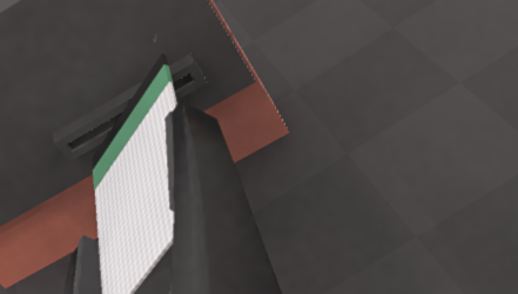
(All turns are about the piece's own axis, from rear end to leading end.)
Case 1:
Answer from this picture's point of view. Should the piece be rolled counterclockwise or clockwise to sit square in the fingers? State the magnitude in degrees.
0°
